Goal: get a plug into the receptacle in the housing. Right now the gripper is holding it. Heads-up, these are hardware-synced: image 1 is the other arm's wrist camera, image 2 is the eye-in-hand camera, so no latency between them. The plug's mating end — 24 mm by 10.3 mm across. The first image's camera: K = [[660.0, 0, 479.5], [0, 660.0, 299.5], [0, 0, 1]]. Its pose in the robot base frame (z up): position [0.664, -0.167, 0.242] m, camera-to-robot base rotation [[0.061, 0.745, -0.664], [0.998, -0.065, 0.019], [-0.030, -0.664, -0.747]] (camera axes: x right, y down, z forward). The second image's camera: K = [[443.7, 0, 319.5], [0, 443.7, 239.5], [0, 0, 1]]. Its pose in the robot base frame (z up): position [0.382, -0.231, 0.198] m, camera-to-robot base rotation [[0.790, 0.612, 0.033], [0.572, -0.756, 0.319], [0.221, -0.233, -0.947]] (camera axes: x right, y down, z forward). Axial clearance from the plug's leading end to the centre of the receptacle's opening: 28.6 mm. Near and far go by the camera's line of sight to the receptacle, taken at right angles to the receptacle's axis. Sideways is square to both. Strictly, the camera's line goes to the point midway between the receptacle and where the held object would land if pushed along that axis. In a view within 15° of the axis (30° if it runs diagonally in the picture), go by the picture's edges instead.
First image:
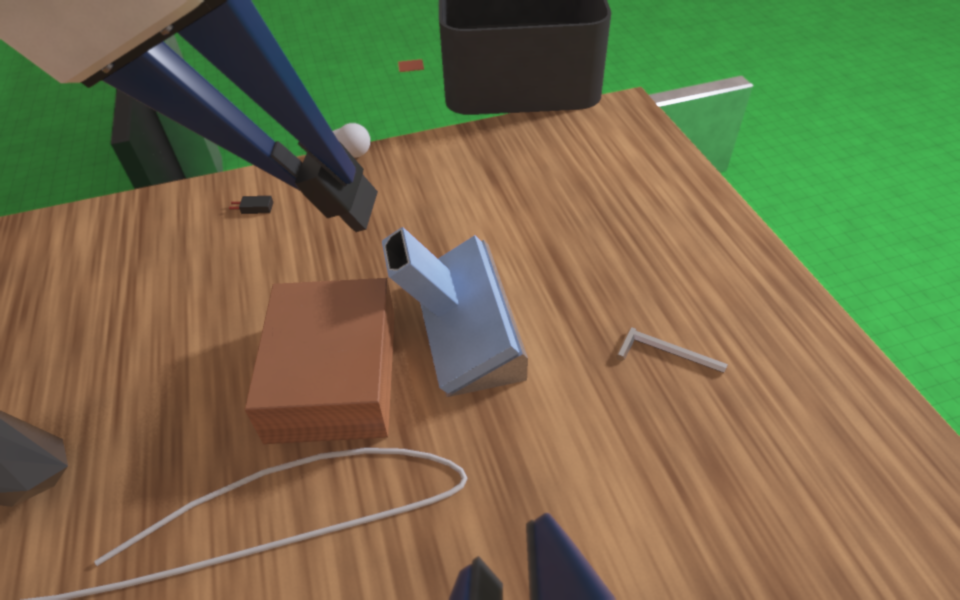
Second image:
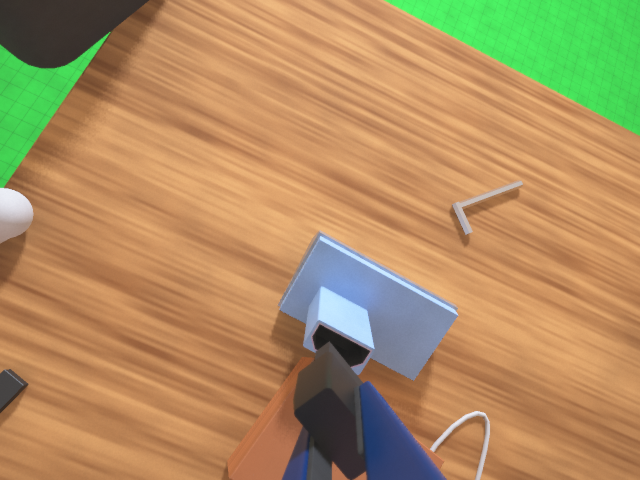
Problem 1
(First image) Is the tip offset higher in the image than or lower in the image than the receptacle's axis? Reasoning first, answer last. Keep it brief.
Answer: Tip at (363, 212), receptacle at (395, 251)
Gap along the axis ≈ 28.6 mm
Pushed straight in, it lands at (400, 245)
Its miss has a component of 7.8 px toward the top of the picture
Scale that way ≈ 1.99 px/mm
Offset = 7.8 / 1.99 = 3.9 mm
So: Higher
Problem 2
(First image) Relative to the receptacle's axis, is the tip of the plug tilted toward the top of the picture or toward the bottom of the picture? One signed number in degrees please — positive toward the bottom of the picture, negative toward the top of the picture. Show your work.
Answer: Tip at (363, 212)
30 mm back along its center line: (323, 169)
If it were straight, that would be at (320, 174)
The difference has a component of 5.7 px toward the top of the picture
At about 2.26 px/mm, that's 5.7 / 2.26 = 2.5 mm
Its tail end leans asin(2.5 / 30) = 5° that way, so its tip points toward the bottom of the picture
So: 5
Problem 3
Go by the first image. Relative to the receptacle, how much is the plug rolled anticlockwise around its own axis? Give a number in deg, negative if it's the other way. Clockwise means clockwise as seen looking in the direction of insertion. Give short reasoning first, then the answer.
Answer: Across its tip, its midline runs from (355, 215) to (372, 210)
Matched to the receptacle, that would run from (355, 218) to (372, 207)
So it's rolled about 22° clockwise
So: -22
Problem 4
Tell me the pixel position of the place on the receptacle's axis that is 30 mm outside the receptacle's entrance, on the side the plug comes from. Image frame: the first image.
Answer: (357, 218)
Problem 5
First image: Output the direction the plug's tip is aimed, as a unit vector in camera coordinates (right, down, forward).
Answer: [0.47, 0.54, 0.70]
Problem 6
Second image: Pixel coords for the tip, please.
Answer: (338, 374)
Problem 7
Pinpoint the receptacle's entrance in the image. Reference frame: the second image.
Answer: (338, 347)
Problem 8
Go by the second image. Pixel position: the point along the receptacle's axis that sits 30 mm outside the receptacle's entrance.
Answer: (339, 387)
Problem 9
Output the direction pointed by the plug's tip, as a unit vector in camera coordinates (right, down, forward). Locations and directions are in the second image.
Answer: [0.04, -0.15, 0.99]
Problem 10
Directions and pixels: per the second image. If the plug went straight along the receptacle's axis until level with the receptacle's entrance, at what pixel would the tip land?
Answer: (338, 339)
